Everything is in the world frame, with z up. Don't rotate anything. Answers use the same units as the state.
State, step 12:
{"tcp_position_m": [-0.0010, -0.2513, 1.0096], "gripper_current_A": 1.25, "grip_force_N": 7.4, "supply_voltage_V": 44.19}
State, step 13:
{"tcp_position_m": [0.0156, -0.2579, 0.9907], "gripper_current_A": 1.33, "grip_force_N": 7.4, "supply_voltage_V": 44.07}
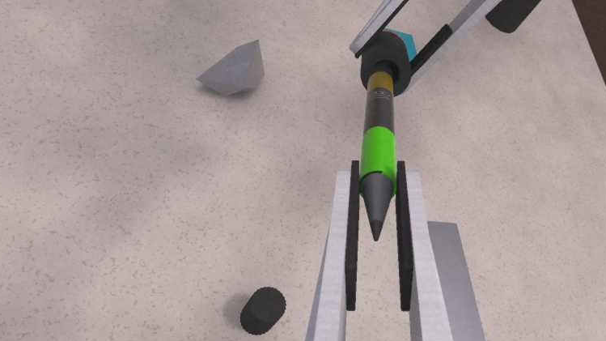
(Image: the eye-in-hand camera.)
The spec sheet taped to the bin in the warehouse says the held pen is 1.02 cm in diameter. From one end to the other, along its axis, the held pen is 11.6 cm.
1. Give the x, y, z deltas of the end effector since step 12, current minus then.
[0.0166, -0.0066, -0.0189]
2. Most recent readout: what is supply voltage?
44.07 V
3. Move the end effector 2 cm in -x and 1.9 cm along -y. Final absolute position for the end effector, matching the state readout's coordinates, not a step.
[-0.0044, -0.2769, 0.9907]
